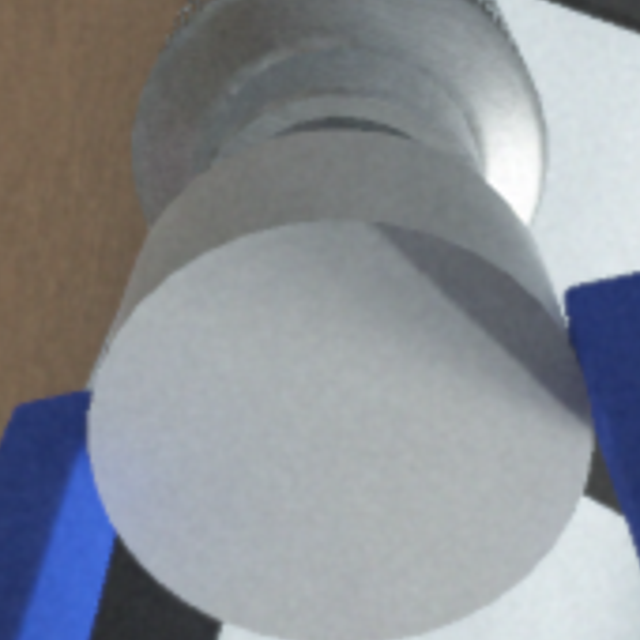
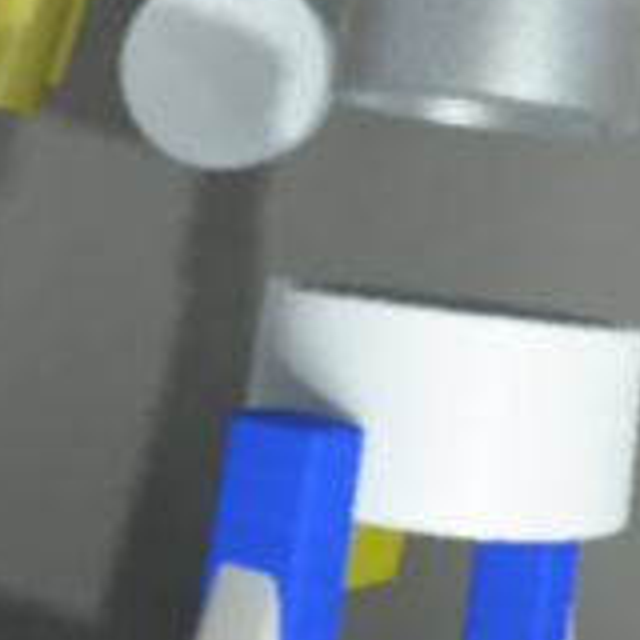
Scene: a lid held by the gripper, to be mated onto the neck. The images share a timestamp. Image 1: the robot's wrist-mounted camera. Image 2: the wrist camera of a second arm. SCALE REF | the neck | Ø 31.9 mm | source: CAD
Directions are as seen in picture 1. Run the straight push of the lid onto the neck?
Yes. It's lined up and straight, so push it straight on.
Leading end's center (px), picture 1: (340, 327)
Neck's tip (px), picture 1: (340, 234)
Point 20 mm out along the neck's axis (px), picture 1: (340, 333)
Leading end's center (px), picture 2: (457, 303)
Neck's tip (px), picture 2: (482, 116)
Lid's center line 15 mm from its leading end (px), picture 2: (436, 458)
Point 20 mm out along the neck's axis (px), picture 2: (455, 314)
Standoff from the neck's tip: 18.9 mm
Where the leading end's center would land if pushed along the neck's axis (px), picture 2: (482, 116)
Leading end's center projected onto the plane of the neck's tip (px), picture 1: (340, 234)
